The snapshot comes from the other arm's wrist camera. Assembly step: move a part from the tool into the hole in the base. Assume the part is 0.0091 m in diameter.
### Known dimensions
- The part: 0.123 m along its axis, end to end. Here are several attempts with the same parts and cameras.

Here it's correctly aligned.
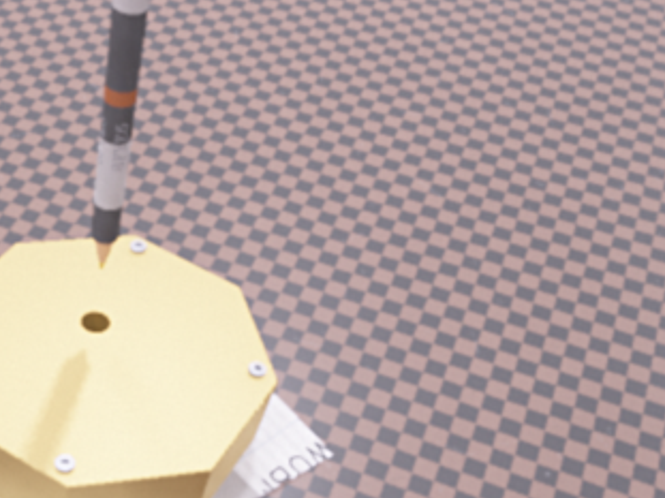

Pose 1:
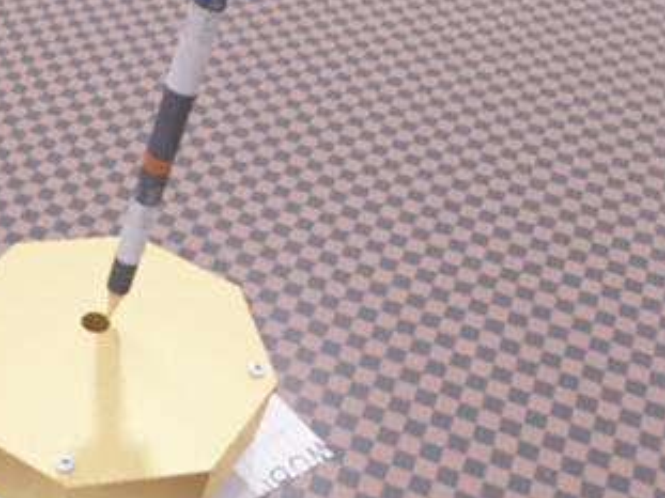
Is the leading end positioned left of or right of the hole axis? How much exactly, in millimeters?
4 mm right
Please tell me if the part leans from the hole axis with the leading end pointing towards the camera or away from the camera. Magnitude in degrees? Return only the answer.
6° towards
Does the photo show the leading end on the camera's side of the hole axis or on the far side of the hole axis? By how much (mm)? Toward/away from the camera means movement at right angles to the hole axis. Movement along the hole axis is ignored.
1 mm to the far side

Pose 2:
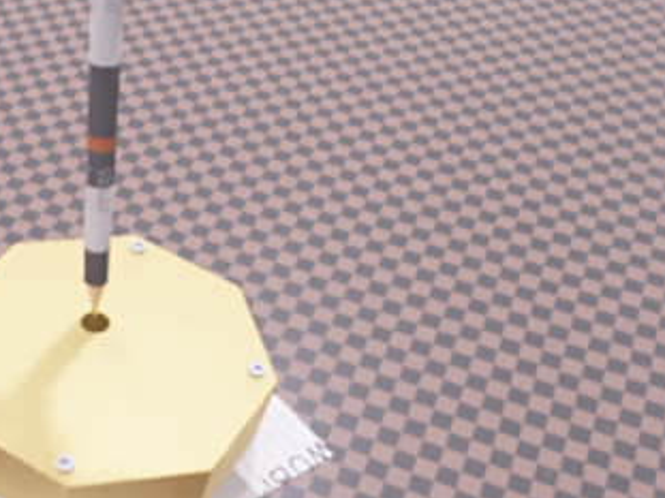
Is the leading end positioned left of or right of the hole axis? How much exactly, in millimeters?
1 mm left
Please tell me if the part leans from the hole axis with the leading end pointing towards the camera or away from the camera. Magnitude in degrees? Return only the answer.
12° towards
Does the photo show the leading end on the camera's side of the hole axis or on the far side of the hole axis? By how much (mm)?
2 mm to the far side

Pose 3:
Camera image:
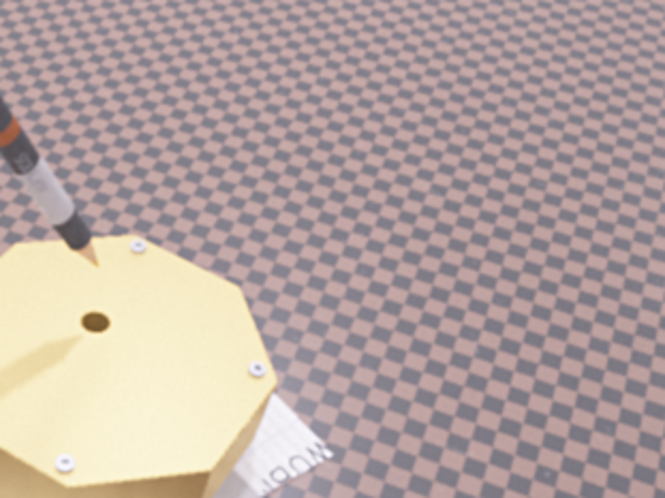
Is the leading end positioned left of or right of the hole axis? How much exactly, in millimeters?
1 mm left
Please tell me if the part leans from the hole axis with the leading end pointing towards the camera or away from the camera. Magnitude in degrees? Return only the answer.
10° away
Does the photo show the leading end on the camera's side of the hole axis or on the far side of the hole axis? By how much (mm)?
5 mm to the far side

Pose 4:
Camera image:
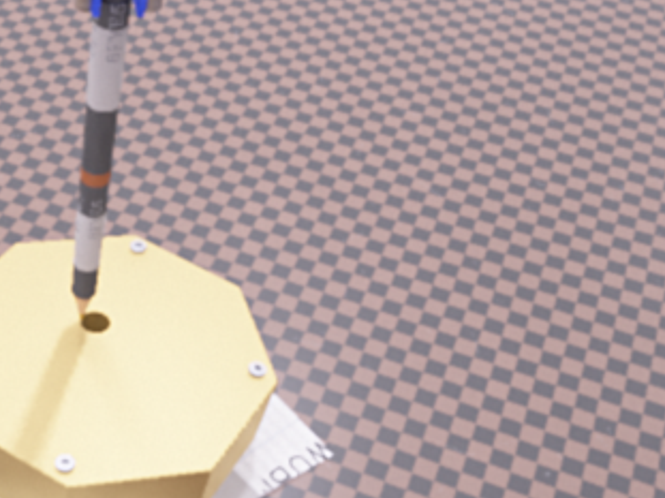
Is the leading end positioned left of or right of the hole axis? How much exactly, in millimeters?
5 mm left
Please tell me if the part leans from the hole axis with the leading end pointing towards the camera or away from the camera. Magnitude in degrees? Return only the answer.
2° away
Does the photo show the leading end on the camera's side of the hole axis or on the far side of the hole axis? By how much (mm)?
1 mm to the far side

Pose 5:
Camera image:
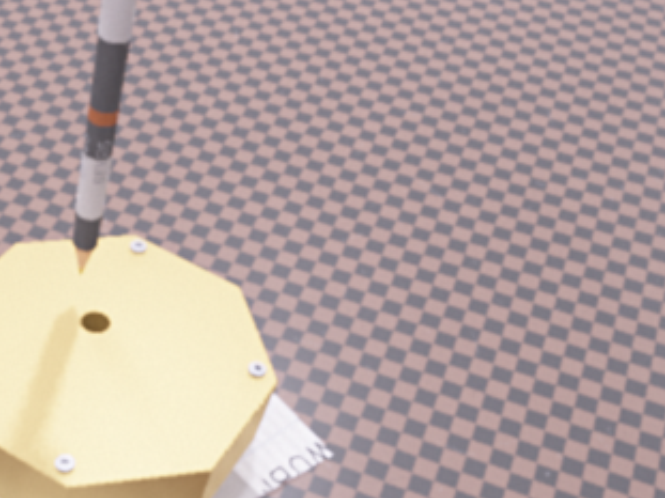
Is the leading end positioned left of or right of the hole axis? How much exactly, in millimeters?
7 mm left
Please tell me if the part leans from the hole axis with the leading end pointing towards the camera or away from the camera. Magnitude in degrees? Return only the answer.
0°
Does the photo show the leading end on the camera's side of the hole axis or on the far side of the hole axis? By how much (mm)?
12 mm to the far side

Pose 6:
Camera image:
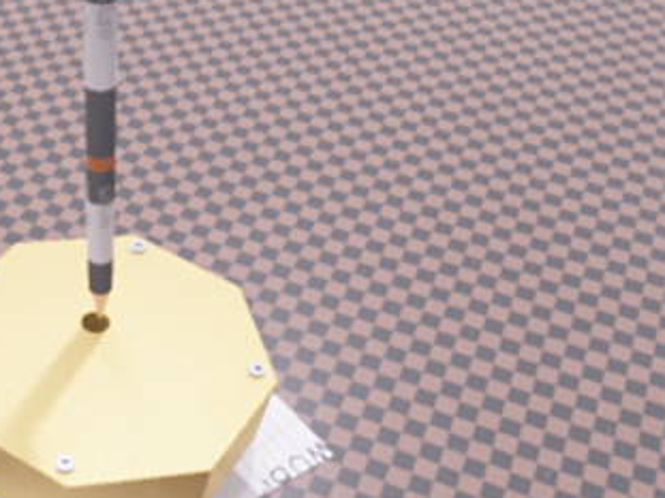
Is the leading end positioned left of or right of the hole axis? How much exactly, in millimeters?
2 mm right
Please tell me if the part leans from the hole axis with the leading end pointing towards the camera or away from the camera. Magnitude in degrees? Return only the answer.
3° towards
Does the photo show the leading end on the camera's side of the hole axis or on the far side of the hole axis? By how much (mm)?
2 mm to the far side
